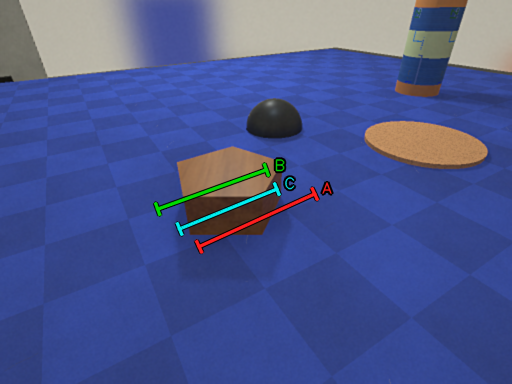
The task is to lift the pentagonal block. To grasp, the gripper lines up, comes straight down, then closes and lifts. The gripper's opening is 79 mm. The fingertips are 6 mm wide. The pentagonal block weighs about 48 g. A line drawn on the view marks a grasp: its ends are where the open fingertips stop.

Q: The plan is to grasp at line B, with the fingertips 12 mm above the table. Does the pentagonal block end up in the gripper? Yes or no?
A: Yes
